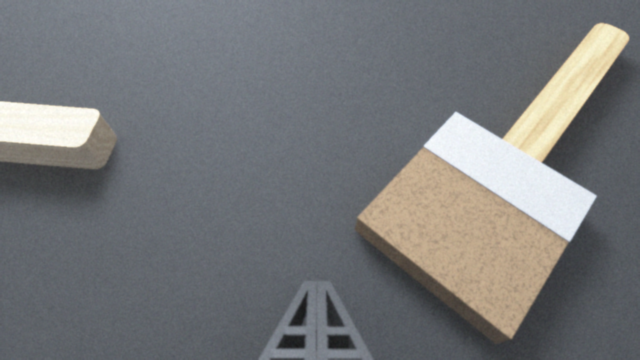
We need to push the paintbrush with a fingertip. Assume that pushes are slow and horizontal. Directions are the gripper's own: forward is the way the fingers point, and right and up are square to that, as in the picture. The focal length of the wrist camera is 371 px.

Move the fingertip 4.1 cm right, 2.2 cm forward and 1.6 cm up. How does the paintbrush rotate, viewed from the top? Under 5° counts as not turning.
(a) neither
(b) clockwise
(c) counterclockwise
a

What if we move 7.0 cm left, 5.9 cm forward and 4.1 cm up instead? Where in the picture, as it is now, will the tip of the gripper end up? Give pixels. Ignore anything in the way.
(166, 131)
